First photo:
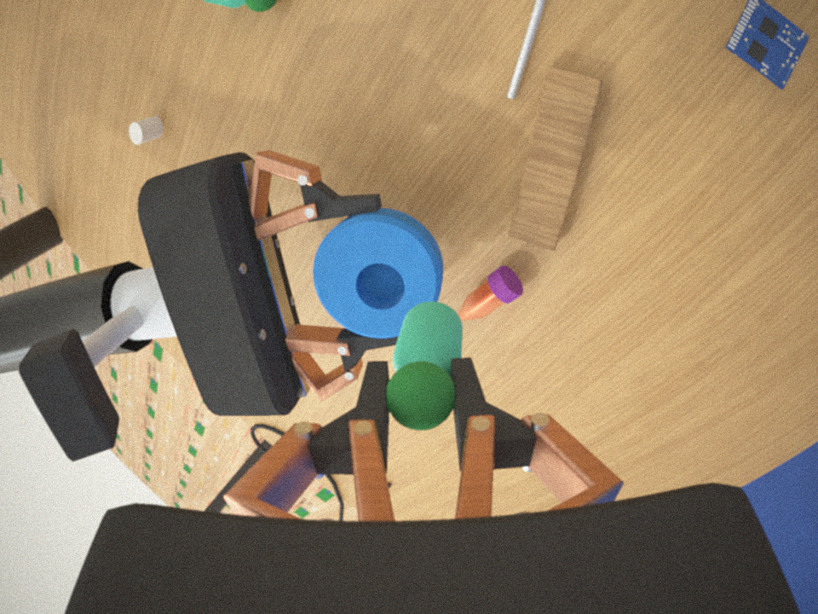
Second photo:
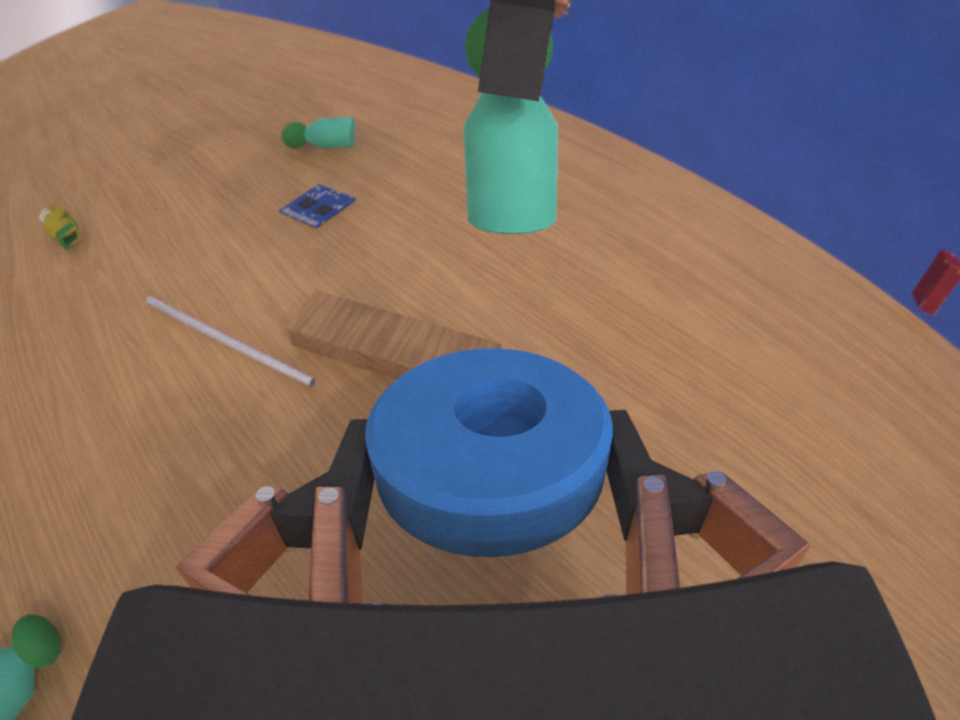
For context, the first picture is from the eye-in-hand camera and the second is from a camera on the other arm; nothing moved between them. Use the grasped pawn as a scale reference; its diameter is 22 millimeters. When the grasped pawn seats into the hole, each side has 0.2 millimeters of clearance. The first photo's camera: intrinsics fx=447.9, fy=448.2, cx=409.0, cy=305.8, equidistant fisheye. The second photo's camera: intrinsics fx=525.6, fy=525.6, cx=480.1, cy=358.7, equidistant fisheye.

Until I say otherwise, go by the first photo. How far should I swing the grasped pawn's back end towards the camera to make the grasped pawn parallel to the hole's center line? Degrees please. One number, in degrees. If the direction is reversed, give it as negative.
0
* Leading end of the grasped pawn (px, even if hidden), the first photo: (432, 328)
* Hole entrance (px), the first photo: (379, 287)
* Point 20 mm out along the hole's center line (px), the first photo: (370, 304)
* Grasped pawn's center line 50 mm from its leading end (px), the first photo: (417, 411)
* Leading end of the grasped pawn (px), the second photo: (512, 219)
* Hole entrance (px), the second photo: (500, 405)
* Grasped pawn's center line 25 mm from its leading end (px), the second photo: (510, 120)
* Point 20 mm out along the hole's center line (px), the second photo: (499, 334)
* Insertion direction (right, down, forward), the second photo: [0.03, 0.83, 0.56]
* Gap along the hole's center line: 37.4 mm
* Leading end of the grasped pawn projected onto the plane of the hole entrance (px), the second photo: (512, 345)
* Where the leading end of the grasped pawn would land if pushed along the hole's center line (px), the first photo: (439, 290)

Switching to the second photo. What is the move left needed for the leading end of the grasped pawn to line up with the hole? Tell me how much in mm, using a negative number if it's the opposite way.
3.4

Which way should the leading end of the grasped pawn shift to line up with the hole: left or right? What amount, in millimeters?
Left, 3.4 mm
